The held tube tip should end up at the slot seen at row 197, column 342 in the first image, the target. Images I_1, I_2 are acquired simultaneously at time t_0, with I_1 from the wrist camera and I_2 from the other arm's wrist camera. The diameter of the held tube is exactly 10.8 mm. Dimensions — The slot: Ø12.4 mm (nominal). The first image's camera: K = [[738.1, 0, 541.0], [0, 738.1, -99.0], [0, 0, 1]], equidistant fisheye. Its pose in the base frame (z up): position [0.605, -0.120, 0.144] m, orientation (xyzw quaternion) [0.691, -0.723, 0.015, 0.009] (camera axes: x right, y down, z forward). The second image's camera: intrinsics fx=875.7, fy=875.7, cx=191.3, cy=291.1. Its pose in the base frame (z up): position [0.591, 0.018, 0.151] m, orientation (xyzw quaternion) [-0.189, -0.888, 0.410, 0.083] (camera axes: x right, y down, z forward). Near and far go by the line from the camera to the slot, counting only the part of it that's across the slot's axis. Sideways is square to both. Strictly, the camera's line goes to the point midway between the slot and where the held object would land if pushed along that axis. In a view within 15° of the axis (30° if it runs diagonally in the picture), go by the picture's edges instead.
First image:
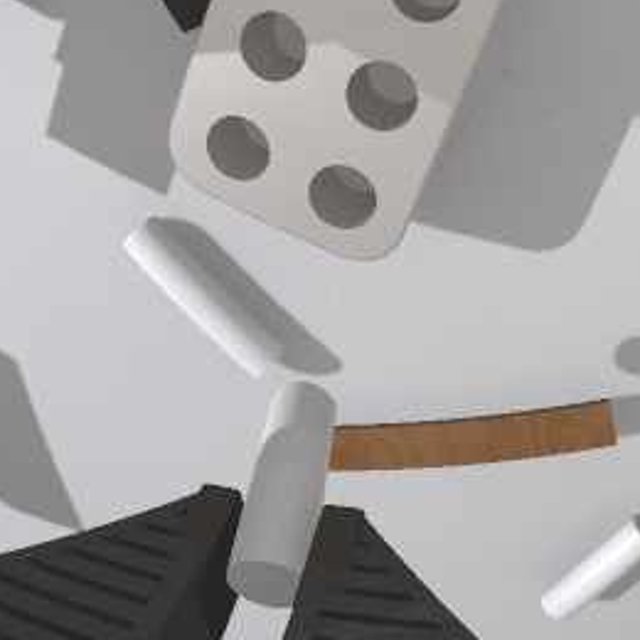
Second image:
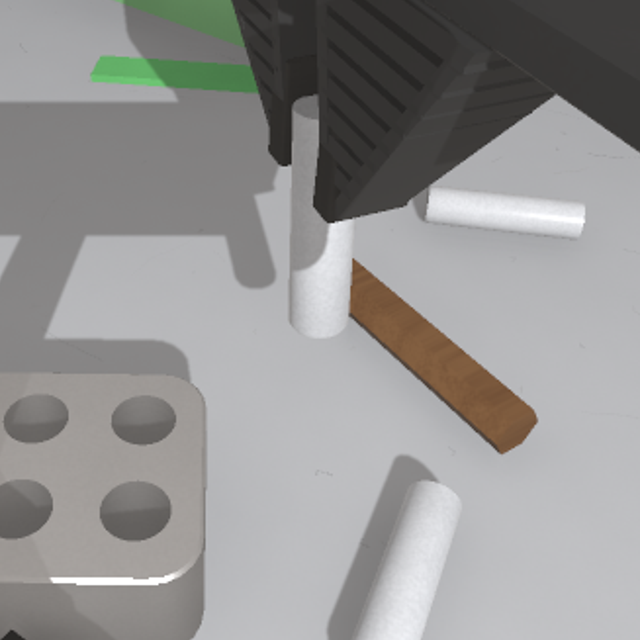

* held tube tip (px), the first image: (305, 403)
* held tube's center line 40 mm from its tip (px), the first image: (270, 576)
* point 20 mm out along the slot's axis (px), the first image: (313, 245)
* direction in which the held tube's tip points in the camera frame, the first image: [-0.15, 0.01, 0.99]
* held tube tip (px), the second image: (318, 322)
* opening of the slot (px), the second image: (143, 419)
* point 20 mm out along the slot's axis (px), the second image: (138, 343)
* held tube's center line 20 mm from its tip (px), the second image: (322, 227)
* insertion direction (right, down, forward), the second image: [0.01, 0.76, 0.65]
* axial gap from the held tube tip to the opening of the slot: 18.6 mm
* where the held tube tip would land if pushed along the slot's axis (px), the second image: (309, 392)
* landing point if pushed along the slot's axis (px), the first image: (329, 347)

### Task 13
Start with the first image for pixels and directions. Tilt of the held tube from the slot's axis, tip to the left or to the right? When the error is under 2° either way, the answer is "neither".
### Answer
left

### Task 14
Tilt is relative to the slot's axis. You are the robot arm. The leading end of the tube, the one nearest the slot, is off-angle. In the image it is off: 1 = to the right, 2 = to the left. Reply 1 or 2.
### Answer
2

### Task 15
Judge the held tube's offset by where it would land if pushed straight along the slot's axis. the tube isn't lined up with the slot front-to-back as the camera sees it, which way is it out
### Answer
back, away from the camera

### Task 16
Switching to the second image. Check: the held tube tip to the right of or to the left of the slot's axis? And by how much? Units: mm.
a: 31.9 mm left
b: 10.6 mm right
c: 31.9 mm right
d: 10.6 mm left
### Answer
c

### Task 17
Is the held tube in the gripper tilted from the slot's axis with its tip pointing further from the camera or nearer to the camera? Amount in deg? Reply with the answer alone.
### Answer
nearer, 6°

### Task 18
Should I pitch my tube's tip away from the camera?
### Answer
Yes.
